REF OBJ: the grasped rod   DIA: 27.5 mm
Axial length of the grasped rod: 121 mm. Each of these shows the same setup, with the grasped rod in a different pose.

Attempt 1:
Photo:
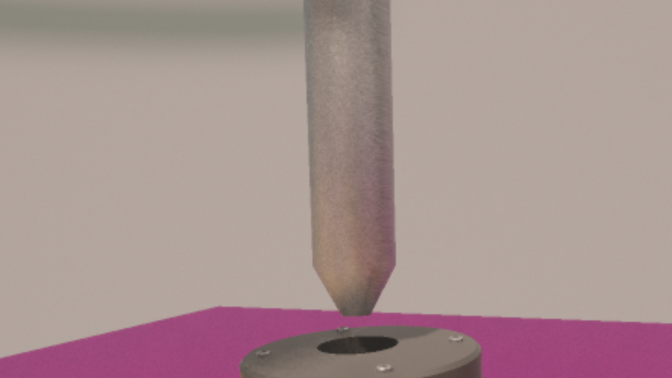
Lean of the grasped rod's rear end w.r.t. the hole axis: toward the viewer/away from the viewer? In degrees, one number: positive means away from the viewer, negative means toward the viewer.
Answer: 5
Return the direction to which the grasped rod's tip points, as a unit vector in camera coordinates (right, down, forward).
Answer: [0.02, 0.99, 0.12]

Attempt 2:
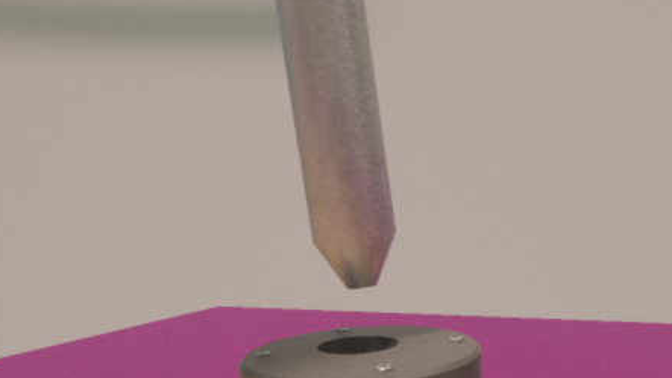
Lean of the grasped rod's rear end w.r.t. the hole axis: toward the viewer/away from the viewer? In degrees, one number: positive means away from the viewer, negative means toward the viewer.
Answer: 4
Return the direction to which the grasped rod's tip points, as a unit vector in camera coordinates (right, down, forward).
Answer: [0.14, 0.98, 0.16]

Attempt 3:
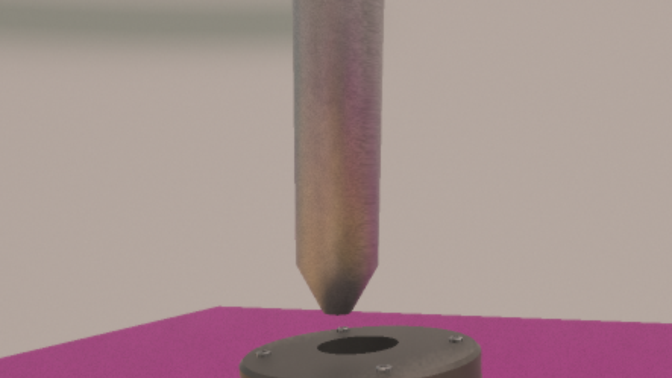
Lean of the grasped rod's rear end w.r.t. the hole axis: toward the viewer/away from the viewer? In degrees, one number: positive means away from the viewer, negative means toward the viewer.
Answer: -5
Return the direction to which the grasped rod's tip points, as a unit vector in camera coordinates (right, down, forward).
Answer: [-0.03, 0.96, 0.28]

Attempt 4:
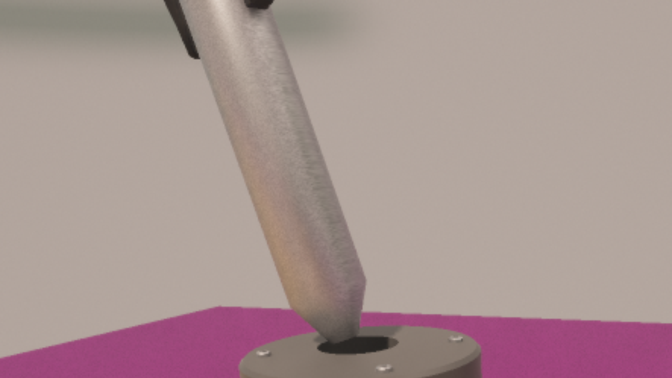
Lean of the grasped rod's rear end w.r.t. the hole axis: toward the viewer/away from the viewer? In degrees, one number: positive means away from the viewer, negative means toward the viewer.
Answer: 9
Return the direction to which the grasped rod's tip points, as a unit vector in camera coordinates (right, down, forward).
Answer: [0.33, 0.94, 0.08]

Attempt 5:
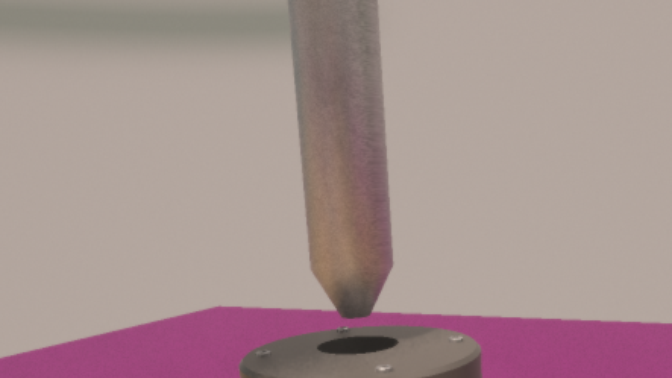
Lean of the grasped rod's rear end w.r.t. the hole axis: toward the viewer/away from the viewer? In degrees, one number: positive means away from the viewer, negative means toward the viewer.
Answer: 0
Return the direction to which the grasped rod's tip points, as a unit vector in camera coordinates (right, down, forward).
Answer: [0.06, 0.97, 0.22]

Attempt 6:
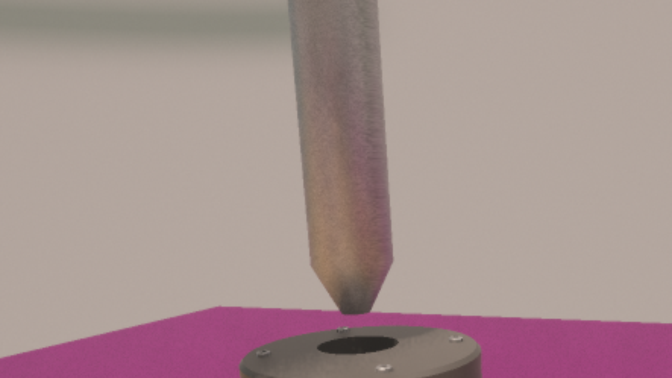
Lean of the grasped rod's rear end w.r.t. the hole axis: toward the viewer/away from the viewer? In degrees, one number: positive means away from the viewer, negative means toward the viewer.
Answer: 0
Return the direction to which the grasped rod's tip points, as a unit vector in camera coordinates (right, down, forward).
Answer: [0.06, 0.97, 0.21]

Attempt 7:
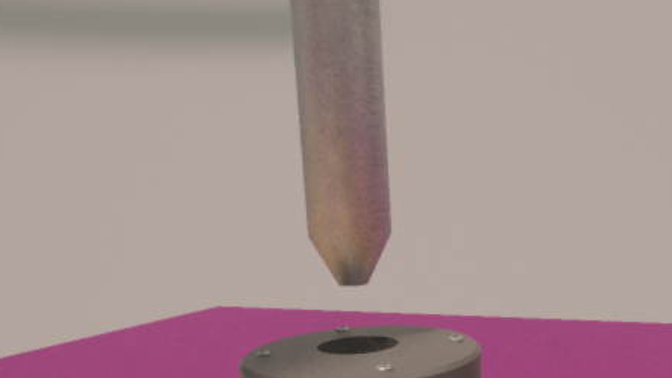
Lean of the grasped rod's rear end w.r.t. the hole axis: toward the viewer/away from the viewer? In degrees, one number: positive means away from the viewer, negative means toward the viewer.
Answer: 0
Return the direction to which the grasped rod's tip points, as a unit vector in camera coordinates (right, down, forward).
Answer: [0.05, 0.98, 0.21]

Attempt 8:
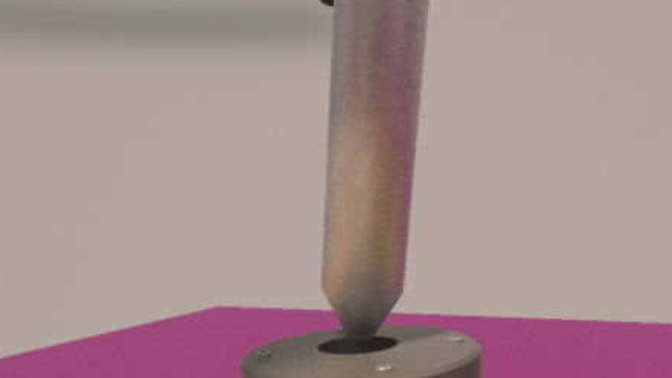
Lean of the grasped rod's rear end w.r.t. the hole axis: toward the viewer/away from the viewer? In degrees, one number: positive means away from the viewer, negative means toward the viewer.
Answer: -9
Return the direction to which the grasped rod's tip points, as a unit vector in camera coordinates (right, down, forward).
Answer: [-0.09, 0.93, 0.35]
